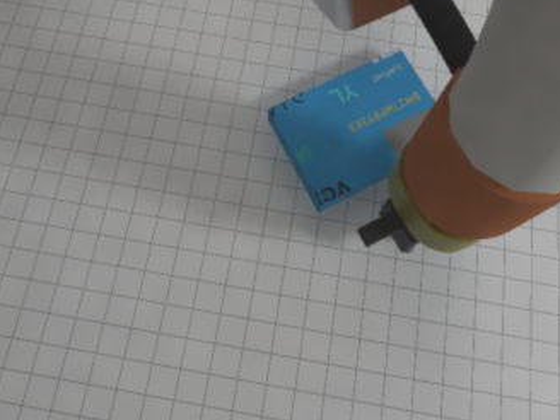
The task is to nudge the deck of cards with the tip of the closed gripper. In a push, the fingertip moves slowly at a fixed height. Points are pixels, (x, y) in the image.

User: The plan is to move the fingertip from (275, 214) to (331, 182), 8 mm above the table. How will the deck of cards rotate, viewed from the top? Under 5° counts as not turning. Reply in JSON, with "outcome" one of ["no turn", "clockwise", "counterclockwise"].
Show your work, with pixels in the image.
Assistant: In the image, it goes mostly right.
The center of mass is at (360, 127).
The push's line passes below the center of mass.
Pushing right, below the center of mass, turns it counterclockwise.
Answer: {"outcome": "counterclockwise"}
